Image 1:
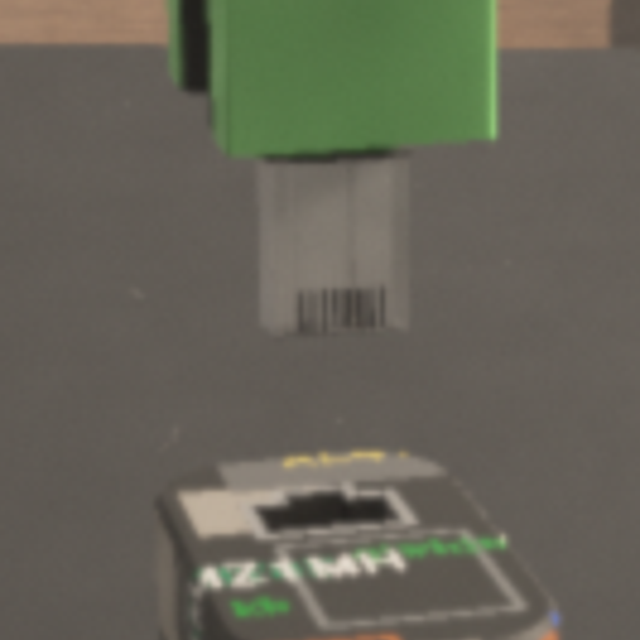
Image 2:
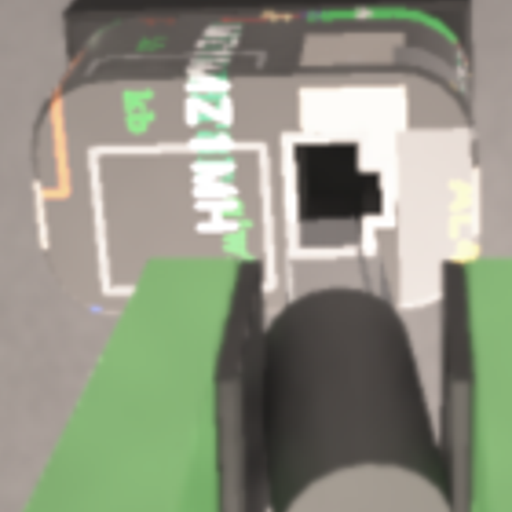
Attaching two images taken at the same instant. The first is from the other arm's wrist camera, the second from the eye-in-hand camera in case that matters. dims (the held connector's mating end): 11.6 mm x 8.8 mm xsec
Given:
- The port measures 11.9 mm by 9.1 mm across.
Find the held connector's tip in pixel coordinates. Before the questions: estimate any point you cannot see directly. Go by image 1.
x=334, y=329

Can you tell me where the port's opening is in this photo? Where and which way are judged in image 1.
x=327, y=514

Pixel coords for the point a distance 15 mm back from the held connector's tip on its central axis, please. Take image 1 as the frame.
x=332, y=154

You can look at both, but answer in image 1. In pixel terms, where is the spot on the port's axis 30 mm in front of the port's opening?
x=319, y=179

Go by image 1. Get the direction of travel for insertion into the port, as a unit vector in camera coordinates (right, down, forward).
[0.05, 0.96, 0.28]

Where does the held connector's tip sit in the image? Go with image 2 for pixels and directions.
x=320, y=275

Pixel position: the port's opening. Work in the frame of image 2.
x=328, y=195

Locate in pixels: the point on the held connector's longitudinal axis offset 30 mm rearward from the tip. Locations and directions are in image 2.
x=352, y=462

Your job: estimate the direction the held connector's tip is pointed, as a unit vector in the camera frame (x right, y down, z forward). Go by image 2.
[-0.13, -0.32, 0.94]

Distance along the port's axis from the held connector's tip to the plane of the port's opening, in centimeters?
1.7 cm

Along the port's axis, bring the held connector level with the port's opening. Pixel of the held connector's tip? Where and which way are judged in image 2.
x=329, y=204

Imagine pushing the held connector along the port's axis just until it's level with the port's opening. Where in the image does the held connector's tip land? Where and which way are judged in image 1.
x=338, y=513

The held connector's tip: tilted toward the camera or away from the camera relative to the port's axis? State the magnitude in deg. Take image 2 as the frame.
Toward, 1°

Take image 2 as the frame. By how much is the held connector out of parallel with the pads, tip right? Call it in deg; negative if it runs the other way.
-7

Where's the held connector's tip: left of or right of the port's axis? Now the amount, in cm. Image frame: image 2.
0.0 cm

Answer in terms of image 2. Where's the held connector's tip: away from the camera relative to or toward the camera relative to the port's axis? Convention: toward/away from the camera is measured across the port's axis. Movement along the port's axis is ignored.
Away

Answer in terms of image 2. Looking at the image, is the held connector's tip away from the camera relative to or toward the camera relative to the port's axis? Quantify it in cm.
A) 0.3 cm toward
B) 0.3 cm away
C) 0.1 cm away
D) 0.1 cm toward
C

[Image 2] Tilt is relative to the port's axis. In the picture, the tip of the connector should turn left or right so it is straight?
right
